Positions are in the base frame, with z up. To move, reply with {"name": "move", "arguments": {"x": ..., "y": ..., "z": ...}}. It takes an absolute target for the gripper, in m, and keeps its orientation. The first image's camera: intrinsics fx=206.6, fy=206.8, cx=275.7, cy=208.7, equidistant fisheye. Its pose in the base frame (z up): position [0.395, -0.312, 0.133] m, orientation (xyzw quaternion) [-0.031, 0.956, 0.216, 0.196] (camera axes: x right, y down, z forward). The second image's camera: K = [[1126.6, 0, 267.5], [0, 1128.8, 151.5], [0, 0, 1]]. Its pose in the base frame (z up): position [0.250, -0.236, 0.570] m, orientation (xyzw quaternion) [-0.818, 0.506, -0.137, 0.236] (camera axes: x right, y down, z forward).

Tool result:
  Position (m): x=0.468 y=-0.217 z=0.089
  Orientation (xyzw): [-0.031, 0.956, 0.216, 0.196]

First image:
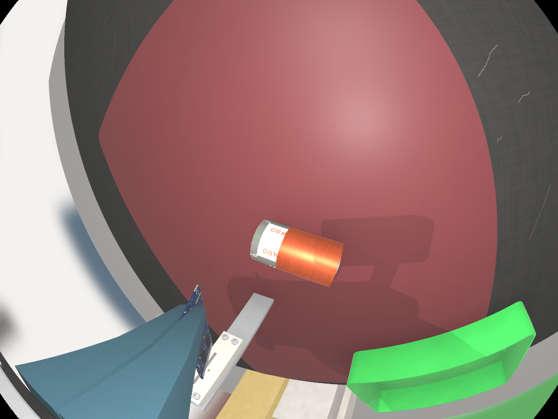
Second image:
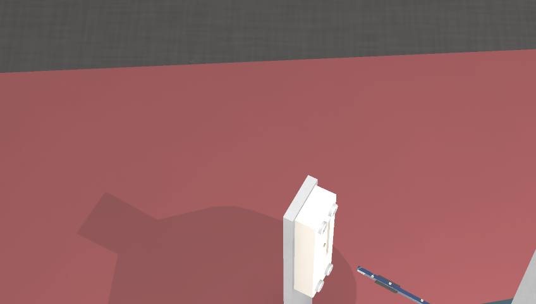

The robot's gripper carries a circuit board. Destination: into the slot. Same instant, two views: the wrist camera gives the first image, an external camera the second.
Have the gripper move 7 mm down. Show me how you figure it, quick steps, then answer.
Now at x=0.468 y=-0.217 z=0.089
Move by x=0.000 y=0.000 z=-0.007
x: 0.468 + 0.000 = 0.468
y: -0.217 + 0.000 = -0.217
z: 0.089 - 0.007 = 0.082
=> {"name": "move", "arguments": {"x": 0.468, "y": -0.217, "z": 0.082}}
